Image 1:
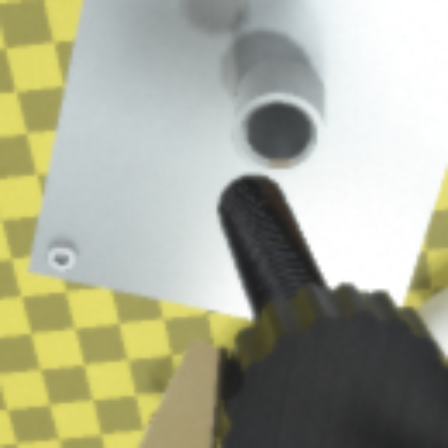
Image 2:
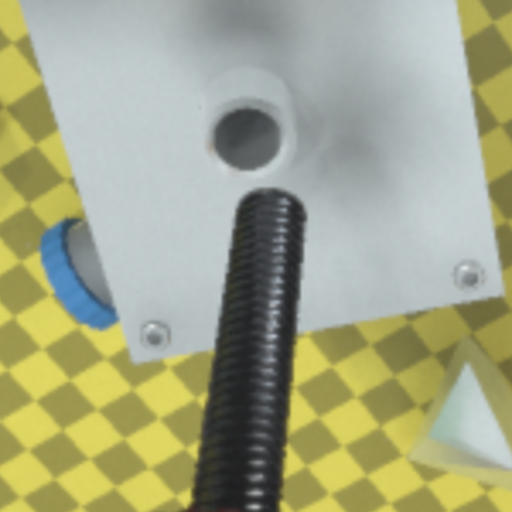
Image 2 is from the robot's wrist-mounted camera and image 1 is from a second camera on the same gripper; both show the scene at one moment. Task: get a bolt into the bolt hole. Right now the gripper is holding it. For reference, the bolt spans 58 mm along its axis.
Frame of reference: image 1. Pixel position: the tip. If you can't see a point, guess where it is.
(250, 205)
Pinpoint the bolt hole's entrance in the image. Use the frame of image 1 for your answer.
(278, 135)
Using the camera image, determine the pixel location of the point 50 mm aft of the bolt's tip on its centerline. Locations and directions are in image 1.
(326, 387)
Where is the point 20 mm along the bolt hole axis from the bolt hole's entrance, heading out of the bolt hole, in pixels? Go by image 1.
(272, 207)
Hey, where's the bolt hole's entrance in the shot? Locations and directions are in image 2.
(247, 142)
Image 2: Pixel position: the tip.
(271, 211)
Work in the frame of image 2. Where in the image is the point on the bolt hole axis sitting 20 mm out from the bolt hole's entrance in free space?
(247, 206)
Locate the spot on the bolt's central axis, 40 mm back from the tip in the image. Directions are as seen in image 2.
(239, 473)
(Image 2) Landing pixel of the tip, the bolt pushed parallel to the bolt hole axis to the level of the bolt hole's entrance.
(268, 141)
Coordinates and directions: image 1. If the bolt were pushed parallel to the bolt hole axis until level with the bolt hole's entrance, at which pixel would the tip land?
(259, 127)
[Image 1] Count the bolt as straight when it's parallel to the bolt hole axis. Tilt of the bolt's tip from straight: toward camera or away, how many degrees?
Away, 13°
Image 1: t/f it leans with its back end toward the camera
true
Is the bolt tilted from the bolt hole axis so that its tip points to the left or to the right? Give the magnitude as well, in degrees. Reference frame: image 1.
left, 12°
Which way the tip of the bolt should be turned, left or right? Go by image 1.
It should be turned to the right.
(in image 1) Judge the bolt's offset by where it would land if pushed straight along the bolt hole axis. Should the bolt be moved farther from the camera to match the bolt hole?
Yes
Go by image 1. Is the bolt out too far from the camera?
No
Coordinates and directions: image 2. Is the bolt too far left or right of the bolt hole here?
right
